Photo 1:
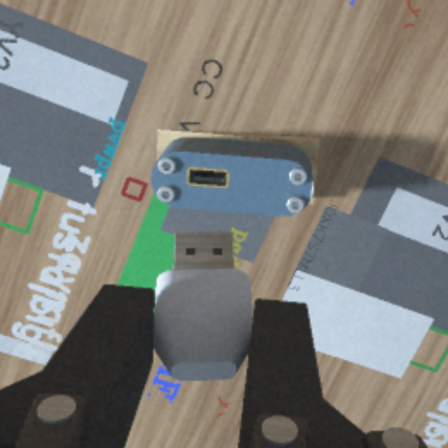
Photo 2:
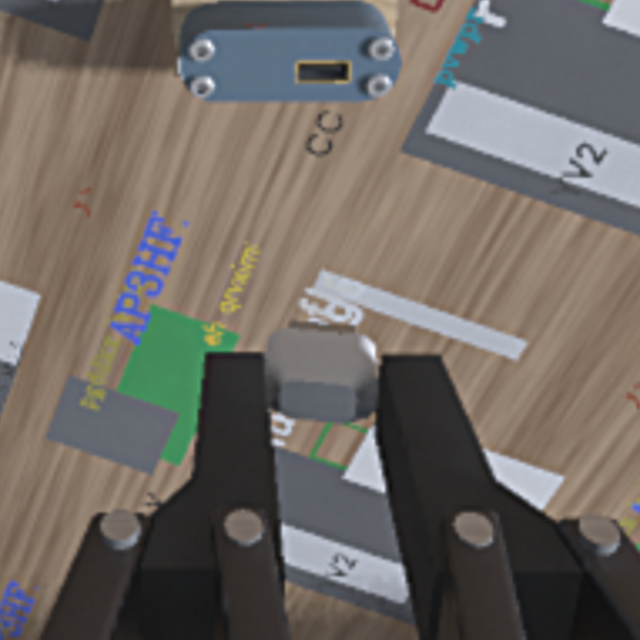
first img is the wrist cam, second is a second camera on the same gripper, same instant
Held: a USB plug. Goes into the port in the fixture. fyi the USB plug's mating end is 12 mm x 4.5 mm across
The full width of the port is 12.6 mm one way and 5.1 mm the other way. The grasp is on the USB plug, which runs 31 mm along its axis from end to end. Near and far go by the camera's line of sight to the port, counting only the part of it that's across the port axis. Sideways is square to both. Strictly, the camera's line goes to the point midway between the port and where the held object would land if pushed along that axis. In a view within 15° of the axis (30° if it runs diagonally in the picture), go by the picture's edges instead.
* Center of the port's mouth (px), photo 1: (207, 177)
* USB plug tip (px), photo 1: (203, 237)
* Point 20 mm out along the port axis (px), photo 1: (199, 199)
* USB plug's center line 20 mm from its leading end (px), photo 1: (203, 317)
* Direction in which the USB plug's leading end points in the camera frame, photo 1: [-0.09, -0.65, 0.75]
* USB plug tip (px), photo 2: (322, 334)
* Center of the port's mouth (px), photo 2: (323, 72)
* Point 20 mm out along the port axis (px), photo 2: (333, 112)
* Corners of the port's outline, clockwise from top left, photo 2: (297, 63), (349, 62), (348, 81), (297, 81)
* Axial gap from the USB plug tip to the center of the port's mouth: 76.6 mm
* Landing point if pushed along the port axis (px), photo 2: (286, 123)
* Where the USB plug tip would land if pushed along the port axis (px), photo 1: (236, 138)
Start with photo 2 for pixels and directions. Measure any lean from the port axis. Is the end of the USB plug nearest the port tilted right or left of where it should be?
right
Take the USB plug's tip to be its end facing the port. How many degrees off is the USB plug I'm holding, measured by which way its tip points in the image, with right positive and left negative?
3°
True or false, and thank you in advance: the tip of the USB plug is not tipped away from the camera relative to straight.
False
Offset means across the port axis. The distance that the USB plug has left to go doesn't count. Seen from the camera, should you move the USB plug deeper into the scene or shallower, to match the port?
Shallower
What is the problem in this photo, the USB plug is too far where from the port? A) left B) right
A
